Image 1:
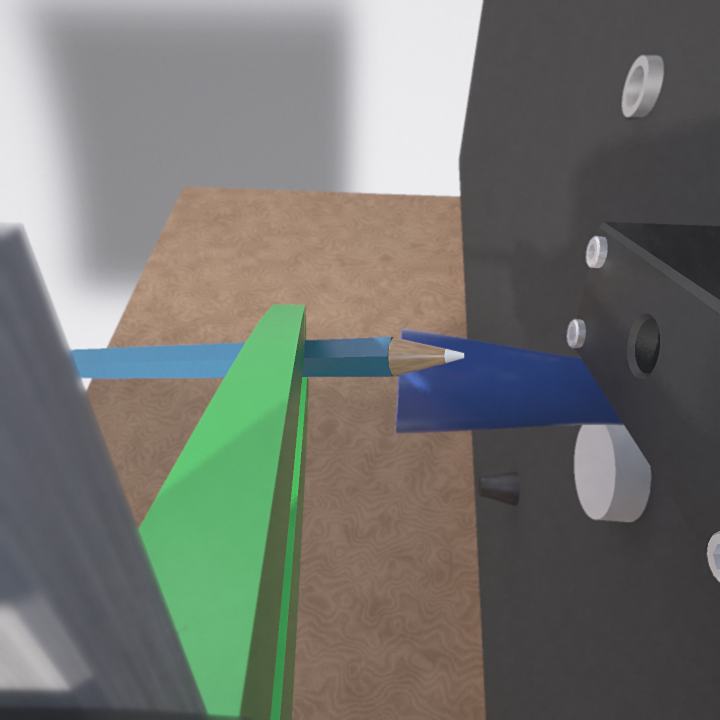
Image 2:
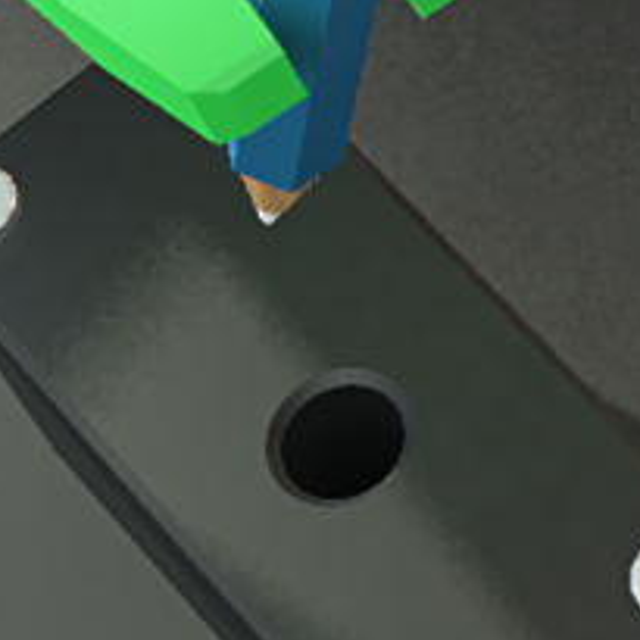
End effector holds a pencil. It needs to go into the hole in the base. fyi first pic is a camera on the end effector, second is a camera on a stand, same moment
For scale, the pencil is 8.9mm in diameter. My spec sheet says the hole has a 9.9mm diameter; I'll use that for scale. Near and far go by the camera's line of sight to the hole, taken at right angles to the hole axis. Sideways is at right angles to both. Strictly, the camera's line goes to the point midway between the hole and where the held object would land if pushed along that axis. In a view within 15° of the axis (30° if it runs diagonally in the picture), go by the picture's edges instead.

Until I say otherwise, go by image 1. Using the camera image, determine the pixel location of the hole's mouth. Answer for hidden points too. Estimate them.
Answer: (642, 346)
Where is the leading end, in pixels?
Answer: (464, 355)
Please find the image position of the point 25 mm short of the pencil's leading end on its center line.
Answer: (342, 358)
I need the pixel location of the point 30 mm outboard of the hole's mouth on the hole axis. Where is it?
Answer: (474, 337)
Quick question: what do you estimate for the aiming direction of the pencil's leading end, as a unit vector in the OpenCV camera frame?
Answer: [0.92, -0.02, -0.39]
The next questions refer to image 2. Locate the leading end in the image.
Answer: (268, 217)
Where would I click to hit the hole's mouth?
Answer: (340, 436)
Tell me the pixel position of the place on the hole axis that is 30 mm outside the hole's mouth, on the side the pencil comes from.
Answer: (240, 264)
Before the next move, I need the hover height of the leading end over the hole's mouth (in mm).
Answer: 31.4
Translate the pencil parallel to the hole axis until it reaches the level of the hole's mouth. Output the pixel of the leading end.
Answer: (369, 400)
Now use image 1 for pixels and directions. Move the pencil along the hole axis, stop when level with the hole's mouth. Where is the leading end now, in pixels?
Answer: (638, 365)
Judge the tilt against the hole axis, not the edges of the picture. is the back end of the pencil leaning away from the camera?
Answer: yes
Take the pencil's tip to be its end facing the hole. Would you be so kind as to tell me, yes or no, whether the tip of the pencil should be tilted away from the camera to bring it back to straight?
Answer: Yes
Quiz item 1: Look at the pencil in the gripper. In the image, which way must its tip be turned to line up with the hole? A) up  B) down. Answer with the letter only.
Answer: B
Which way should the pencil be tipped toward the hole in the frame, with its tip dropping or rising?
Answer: dropping
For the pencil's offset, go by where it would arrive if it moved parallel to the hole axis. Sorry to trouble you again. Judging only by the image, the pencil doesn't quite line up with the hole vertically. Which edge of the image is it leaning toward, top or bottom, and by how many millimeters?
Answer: Bottom, 3.5 mm
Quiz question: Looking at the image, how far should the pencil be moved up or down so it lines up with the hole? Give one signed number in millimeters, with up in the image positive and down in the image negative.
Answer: +3.5 mm
